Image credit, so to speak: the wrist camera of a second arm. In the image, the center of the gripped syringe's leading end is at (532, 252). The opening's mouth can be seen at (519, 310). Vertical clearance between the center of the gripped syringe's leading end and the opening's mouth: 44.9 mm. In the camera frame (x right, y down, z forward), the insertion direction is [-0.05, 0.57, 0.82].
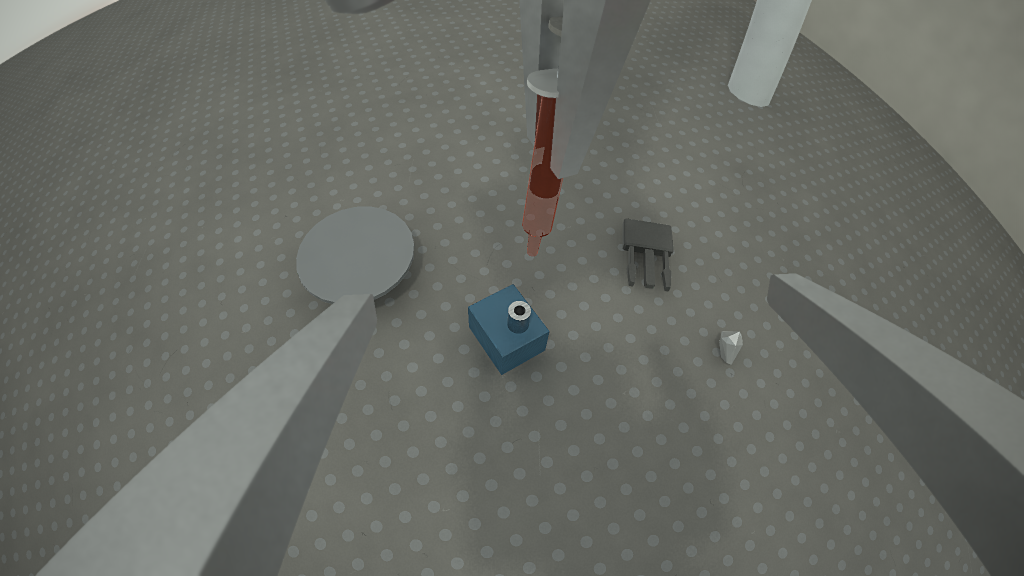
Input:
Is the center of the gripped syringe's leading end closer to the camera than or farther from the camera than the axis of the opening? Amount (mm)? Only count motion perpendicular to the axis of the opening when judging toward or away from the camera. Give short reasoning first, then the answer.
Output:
Tip at (532, 252), opening at (519, 310)
Gap along the axis ≈ 44.9 mm
Pushed straight in, it lands at (523, 318)
Its miss has a component of 7.5 px closer to the camera
Scale that way ≈ 2.02 px/mm
Offset = 7.5 / 2.02 = 3.7 mm
=> closer, 3.7 mm

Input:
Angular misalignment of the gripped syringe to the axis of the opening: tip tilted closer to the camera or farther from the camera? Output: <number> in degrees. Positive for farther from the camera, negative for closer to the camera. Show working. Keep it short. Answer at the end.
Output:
If it were straight, the gripped syringe would be seen about 39° from end-on
It's seen about 40° from end-on
Its back end leans 40 - 39 = 1° farther from the camera, so its tip points closer to the camera
=> -1

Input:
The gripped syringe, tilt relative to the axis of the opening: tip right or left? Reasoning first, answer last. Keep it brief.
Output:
Tip at (532, 252)
30 mm back along its center line: (544, 188)
If it were straight, that would be at (539, 190)
The difference has a component of 4.0 px right
At about 3.34 px/mm, that's 4.0 / 3.34 = 1.2 mm
Its back end leans asin(1.2 / 30) = 2° that way, so its tip points left
=> left
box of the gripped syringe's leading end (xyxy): [526, 248, 537, 256]
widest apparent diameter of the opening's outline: 12 px
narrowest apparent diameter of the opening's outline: 10 px
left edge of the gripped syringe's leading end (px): (526, 251)
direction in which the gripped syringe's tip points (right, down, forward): [-0.09, 0.59, 0.80]
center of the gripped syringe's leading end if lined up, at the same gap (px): (527, 243)
